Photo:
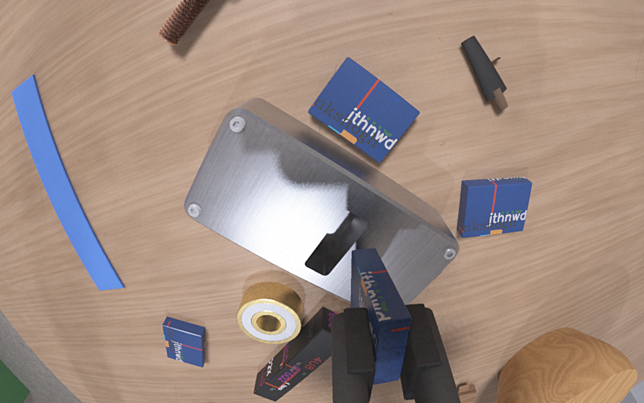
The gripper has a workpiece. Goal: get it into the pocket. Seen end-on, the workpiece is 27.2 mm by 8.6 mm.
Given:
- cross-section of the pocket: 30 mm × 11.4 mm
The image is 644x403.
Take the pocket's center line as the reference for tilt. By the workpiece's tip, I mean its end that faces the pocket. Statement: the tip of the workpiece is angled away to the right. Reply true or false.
false
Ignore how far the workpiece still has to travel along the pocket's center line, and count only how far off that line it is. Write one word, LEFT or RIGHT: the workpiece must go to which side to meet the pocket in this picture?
LEFT
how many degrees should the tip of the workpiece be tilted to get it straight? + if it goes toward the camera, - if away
+2°
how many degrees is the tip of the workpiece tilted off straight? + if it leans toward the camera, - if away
-2°
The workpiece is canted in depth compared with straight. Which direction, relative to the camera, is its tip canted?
Away from the camera
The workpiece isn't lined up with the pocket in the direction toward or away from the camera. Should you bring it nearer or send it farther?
Nearer
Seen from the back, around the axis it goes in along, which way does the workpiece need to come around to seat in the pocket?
Clockwise
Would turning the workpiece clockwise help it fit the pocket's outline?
Yes.
